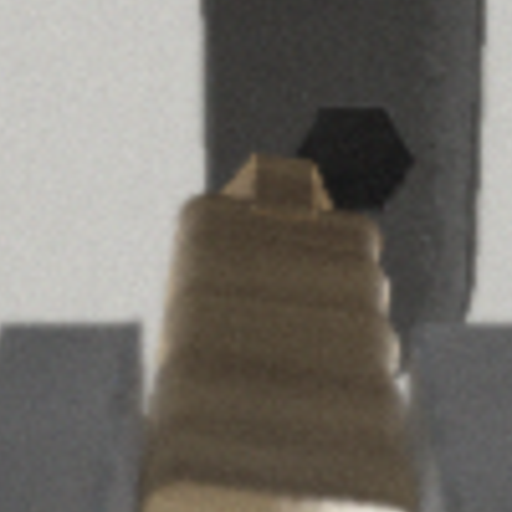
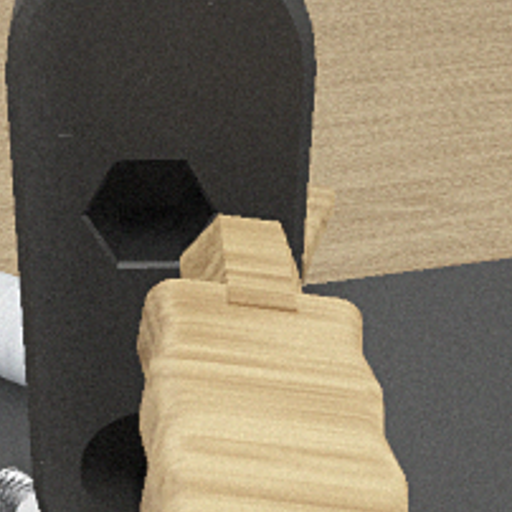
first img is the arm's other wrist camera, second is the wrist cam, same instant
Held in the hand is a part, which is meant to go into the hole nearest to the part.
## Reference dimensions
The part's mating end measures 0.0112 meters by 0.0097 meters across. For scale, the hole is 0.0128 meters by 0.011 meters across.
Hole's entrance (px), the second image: [150, 215]
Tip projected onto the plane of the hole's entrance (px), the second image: [231, 209]
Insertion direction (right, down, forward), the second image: [0.00, -0.59, 0.81]
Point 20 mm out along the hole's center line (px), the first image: [362, 230]
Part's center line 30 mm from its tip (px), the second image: [266, 458]
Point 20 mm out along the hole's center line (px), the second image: [154, 321]
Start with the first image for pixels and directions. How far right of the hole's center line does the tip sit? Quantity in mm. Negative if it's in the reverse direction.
-8.0
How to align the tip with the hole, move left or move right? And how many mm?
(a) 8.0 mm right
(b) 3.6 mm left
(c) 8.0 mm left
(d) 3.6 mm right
a
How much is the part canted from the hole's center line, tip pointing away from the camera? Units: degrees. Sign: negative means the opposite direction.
0
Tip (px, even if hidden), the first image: [276, 201]
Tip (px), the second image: [238, 262]
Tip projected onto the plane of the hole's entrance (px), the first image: [276, 165]
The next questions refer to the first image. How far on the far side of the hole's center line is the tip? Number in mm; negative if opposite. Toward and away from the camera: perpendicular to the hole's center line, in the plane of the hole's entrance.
0.0
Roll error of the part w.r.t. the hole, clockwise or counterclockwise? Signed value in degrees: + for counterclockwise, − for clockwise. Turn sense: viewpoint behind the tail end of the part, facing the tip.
-9
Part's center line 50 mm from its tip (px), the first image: [276, 453]
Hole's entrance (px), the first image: [353, 159]
